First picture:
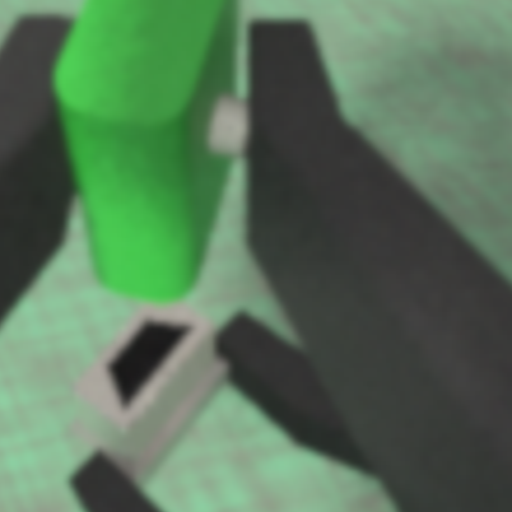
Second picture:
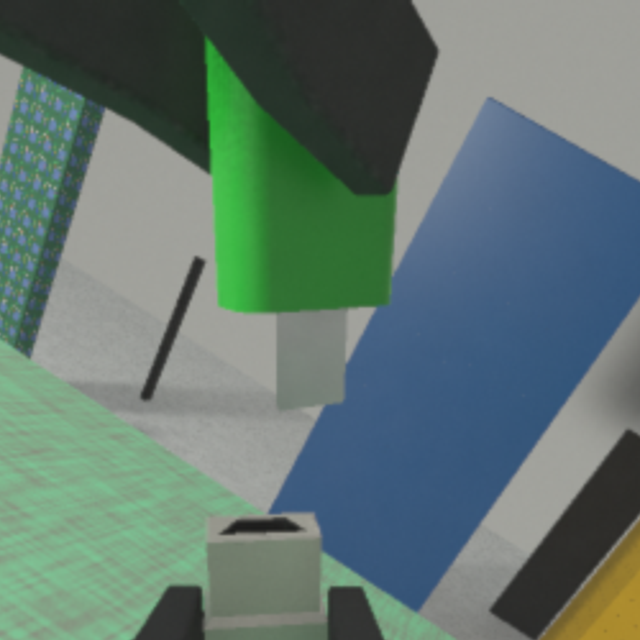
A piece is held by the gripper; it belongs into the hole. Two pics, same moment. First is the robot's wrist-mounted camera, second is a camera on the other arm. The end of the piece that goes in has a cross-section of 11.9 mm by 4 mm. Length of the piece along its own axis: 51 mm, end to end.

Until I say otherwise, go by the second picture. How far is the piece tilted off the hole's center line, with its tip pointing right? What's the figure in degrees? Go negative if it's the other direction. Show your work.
Tip at [304, 404]
30 mm back along its center line: [307, 171]
If it were straight, that would be at [307, 171]
The difference has a component of 0.0 px left
At about 7.6 px/mm, that's 0.0 / 7.6 = 0.0 mm
Its rear end leans asin(0.0 / 30) = 0° that way
Answer: 0
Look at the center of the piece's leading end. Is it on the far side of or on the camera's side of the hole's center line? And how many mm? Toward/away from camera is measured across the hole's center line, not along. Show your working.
The second picture: tip at [304, 404], hole at [262, 525]
The first picture: tip at [171, 254], hole at [143, 355]
Let g be the gap along the axis, d the offset away from the second picture's camera, and s the offset to the right in the second picture
s ≈ 7.2 mm
In the second picture it looks 18.8 mm out along the axis: 0.91 g + 0.42 d - 0.01 s = 18.8
In the first picture it looks 5.5 mm across the axis (right is positive): -0.6 d + 0.8 s = 5.5
Solving: g = 20.5 mm, d = 0.4 mm
Answer: 0.4 mm to the far side
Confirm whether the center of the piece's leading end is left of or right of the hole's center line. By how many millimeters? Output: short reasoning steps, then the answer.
Tip at [304, 404], hole at [262, 525]
Gap along the axis ≈ 20.6 mm
Pushed straight in, it lands at [303, 524]
Its miss has a component of 41.2 px right
Scale that way ≈ 5.75 px/mm
Offset = 41.2 / 5.75 = 7.2 mm
Answer: 7.2 mm right
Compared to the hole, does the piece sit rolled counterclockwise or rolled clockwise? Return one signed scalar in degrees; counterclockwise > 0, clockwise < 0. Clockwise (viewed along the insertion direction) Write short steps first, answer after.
Across its tip, its midline runs from [274, 408] to [333, 400]
Matched to the hole, that would run from [270, 404] to [338, 403]
So it's rolled about 23° counterclockwise
Answer: 23
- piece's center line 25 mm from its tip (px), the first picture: [163, 154]
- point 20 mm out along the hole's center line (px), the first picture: [134, 297]
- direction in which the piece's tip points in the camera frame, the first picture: [-0.01, 0.55, 0.84]
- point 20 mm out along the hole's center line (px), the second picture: [259, 408]
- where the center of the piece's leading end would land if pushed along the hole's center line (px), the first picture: [176, 317]
